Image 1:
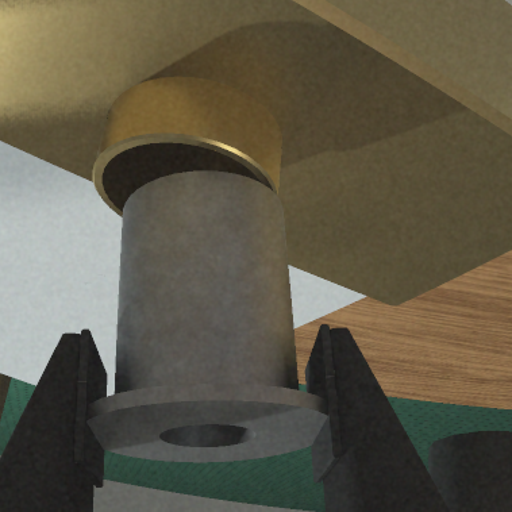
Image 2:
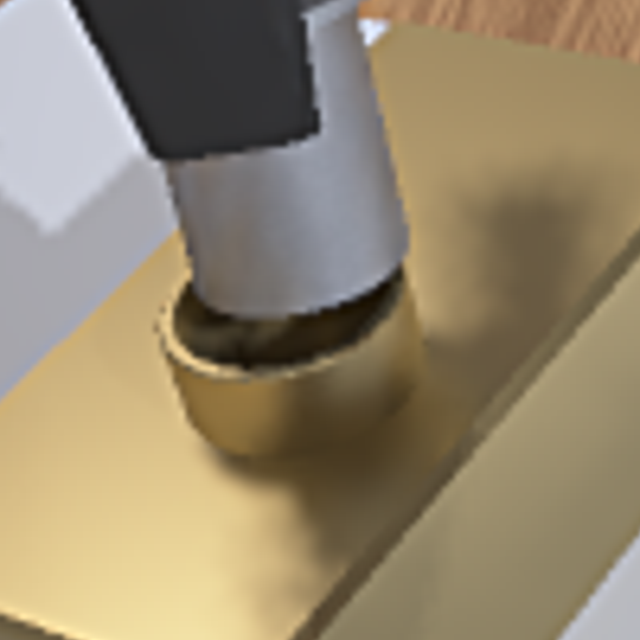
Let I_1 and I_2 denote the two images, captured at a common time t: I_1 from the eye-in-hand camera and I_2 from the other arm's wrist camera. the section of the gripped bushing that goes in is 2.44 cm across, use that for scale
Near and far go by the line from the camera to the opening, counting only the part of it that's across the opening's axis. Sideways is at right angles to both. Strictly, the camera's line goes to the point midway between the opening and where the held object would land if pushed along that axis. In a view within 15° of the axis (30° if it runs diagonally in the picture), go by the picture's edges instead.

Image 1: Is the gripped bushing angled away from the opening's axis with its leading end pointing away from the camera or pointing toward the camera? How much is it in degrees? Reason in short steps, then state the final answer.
If it were straight, the gripped bushing would be seen about 59° from end-on
It's seen about 58° from end-on
Its rear end leans 59 - 58 = 1° toward the camera, so its leading end points away from the camera
Answer: 1° away
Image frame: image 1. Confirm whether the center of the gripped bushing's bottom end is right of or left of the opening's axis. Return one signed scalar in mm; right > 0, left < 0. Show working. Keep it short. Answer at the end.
Leading end at (202, 217), opening at (183, 194)
Gap along the axis ≈ 2.0 mm
Pushed straight in, it lands at (204, 206)
Its miss has a component of 23.0 px right
Scale that way ≈ 6.59 px/mm
Offset = 23.0 / 6.59 = 3.5 mm
Answer: 3.5
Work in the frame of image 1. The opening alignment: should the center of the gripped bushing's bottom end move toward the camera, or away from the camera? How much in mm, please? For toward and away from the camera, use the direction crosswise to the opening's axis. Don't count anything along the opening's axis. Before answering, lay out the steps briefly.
Image 1: leading end at (202, 217), opening at (183, 194)
Image 2: leading end at (303, 261), opening at (280, 296)
Let g be the gap along the axis, d the offset away from image 1's camera, and s the offset to the right in image 1
s ≈ 3.5 mm
In image 1 it looks 2.9 mm out along the axis: 0.84 g + 0.54 d - 0.01 s = 2.9
In image 2 it looks 3.5 mm across the axis (right is positive): 0.93 d + 0.37 s = 3.5
Solving: g = 2.0 mm, d = 2.4 mm
Answer: 2.4 mm toward
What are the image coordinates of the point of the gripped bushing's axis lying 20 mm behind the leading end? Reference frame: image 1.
(205, 340)
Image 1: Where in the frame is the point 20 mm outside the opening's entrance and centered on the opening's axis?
(161, 315)
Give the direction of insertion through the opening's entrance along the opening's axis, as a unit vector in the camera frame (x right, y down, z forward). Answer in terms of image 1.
[0.13, -0.77, 0.63]
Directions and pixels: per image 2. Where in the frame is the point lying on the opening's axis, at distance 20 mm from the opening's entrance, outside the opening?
(234, 146)
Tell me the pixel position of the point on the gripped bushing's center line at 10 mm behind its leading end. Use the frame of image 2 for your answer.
(282, 180)
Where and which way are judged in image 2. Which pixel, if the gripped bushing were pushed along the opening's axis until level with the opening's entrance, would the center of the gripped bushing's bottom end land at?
(307, 275)
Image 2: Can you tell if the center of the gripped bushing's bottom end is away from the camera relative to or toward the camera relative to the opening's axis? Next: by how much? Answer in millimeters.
2.4 mm away
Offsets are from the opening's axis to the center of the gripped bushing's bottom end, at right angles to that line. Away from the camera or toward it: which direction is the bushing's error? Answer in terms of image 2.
Away from the camera.
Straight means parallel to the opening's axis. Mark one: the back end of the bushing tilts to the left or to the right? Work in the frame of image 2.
right
